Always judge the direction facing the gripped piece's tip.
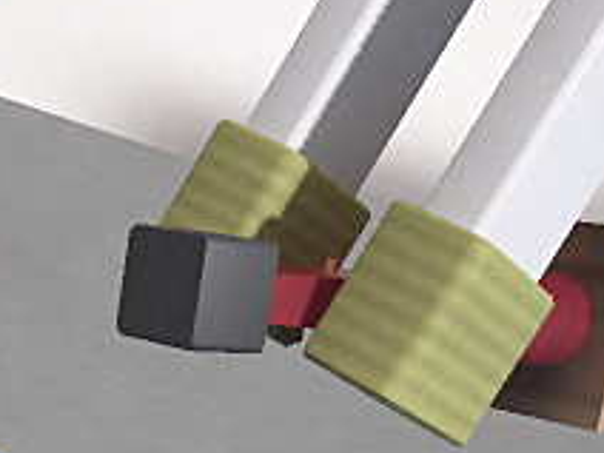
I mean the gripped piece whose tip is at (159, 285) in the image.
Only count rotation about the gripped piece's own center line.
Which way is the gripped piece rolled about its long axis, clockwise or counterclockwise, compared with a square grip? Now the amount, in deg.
14.7° counterclockwise
